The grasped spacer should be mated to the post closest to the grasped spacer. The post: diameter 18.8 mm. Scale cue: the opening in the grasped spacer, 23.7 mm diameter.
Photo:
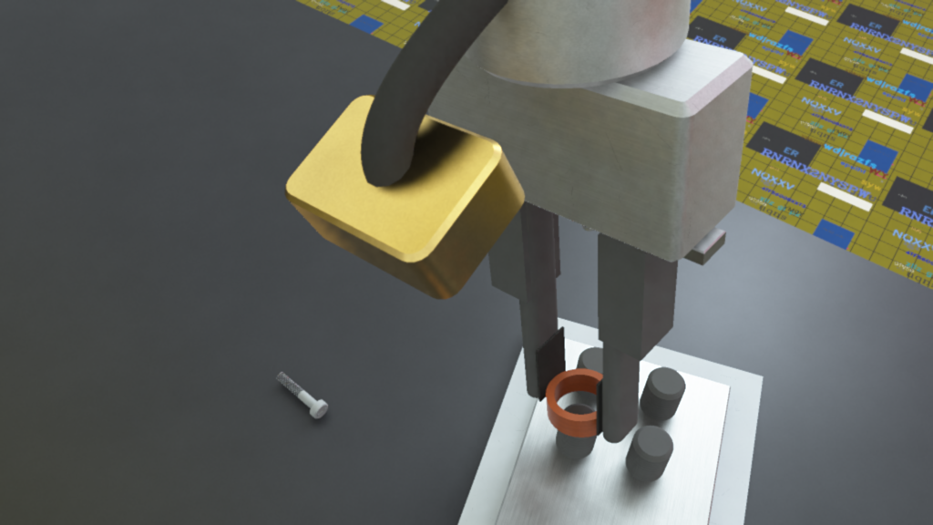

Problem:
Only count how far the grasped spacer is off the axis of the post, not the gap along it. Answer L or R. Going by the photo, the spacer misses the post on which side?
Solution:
L

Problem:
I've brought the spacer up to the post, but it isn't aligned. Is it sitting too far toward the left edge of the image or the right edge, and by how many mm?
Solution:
The left edge, 0.9 mm

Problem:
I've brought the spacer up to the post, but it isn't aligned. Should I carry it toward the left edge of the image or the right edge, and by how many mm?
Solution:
The right edge, 0.9 mm

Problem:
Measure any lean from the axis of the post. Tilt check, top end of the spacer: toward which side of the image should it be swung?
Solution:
Right

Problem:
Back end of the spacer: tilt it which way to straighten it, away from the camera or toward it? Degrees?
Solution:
Toward the camera, 7°

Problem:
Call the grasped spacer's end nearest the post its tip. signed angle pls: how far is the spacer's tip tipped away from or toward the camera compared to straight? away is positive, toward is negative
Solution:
-7°
